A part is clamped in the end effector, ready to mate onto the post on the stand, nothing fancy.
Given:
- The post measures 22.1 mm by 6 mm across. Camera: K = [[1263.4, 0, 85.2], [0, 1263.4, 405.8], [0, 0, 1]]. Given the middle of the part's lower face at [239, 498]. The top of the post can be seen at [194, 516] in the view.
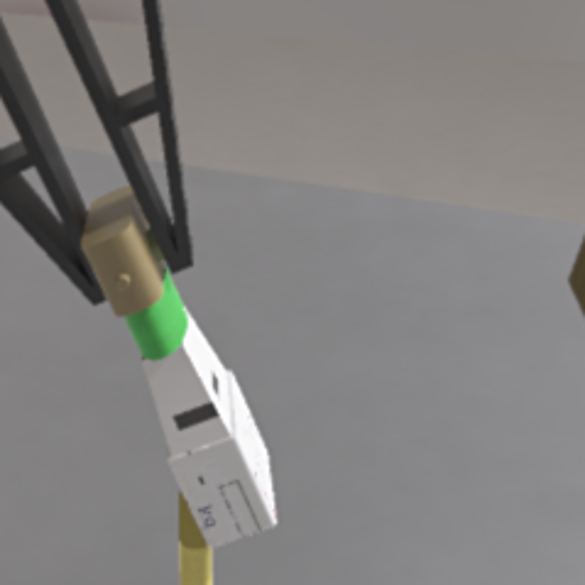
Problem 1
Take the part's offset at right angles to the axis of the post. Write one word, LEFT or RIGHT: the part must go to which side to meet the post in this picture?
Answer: LEFT
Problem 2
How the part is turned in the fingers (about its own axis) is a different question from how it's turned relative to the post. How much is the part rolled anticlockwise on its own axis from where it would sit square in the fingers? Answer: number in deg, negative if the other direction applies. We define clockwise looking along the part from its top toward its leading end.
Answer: 0
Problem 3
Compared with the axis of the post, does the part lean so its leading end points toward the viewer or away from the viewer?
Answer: toward
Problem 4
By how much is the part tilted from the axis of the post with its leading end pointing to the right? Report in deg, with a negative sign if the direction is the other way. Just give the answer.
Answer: 22
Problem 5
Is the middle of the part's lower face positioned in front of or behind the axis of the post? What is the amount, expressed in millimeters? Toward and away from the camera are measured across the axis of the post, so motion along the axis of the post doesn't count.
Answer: behind, 1.7 mm
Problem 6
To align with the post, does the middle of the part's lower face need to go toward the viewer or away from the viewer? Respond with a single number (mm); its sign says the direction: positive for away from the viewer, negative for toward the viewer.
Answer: -1.7
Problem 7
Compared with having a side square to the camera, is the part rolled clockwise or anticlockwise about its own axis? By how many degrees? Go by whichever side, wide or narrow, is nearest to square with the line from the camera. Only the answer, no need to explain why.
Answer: clockwise, 10 deg
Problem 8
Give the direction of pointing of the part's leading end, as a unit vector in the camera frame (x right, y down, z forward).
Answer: [0.41, 0.83, 0.37]
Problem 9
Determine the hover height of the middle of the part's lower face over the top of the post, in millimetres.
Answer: 3.2 mm
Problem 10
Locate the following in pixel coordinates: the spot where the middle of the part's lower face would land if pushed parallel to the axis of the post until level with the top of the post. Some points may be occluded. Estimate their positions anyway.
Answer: [239, 512]
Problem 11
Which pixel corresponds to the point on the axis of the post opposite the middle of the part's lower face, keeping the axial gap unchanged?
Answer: [194, 502]
